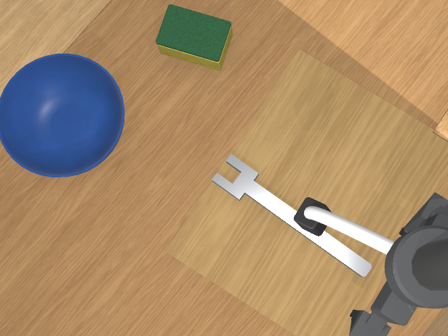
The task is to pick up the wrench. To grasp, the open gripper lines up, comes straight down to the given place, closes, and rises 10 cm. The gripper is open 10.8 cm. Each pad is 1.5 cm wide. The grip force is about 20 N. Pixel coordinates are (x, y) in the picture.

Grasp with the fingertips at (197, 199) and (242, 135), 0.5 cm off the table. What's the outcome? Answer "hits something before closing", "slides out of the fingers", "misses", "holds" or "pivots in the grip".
pivots in the grip
